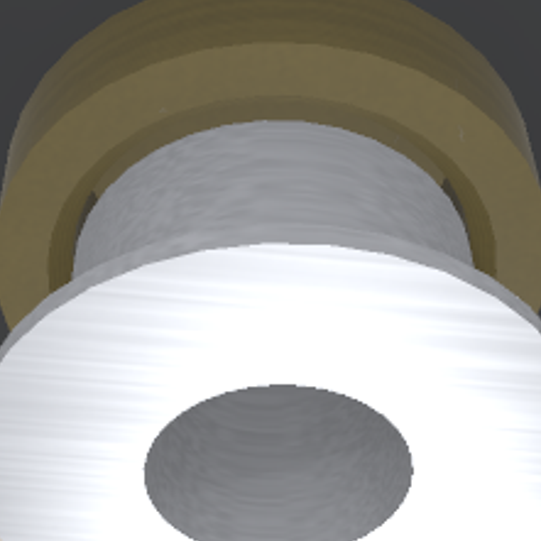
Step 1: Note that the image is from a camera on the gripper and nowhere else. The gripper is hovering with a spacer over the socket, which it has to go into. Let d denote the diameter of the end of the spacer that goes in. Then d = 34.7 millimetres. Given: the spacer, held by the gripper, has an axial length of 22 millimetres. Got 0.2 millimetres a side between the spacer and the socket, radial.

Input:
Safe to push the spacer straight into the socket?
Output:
Yes. It's lined up and straight, so guide it straight in.
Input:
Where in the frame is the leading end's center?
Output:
(272, 284)
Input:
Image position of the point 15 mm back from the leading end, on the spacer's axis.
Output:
(276, 410)
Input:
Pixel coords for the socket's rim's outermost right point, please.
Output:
(472, 275)
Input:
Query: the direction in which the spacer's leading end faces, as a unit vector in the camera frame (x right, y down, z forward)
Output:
[-0.01, -0.72, 0.70]
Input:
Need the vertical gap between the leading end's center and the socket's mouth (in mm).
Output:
0.2
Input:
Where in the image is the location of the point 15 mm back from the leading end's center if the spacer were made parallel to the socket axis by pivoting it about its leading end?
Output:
(276, 410)
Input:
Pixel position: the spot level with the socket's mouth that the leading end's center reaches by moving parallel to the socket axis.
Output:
(272, 282)
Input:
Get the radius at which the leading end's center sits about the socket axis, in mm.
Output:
0.0
